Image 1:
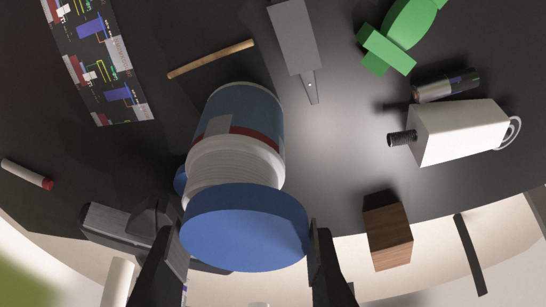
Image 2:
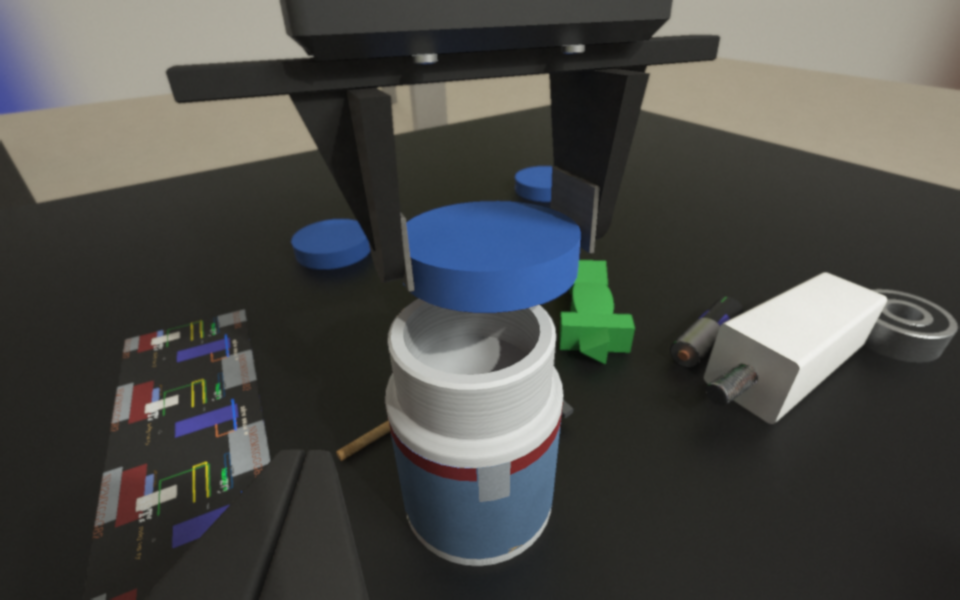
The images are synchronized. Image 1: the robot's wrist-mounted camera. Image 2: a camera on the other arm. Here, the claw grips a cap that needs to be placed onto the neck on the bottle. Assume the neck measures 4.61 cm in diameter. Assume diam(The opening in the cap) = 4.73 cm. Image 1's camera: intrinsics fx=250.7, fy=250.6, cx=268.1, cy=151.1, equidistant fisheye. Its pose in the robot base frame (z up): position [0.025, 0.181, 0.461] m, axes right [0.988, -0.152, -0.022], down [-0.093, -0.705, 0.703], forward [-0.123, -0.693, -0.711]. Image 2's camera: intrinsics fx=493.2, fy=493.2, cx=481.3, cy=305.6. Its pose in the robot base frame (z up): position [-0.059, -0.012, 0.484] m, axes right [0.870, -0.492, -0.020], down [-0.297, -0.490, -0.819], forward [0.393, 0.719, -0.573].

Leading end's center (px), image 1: (246, 223)
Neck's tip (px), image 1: (229, 213)
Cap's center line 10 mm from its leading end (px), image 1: (244, 244)
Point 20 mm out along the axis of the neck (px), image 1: (224, 252)
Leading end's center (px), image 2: (489, 268)
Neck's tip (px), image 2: (471, 327)
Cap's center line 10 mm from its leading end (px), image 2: (488, 235)
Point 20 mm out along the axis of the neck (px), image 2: (469, 265)
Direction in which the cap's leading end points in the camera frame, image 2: [0.03, 0.86, 0.51]
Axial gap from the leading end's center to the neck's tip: 11.0 mm
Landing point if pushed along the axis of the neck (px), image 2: (489, 300)
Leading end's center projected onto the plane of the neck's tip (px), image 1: (248, 201)

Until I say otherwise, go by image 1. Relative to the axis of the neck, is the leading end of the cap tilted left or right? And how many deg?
0.2° left

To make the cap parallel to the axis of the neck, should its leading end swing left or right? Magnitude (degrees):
0.2° right

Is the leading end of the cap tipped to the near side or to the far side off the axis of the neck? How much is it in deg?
4.6° to the far side

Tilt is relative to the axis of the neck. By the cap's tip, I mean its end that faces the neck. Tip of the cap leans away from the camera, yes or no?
Yes

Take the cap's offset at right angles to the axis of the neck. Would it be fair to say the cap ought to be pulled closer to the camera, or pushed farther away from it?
pushed

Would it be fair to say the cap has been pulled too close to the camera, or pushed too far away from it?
pulled
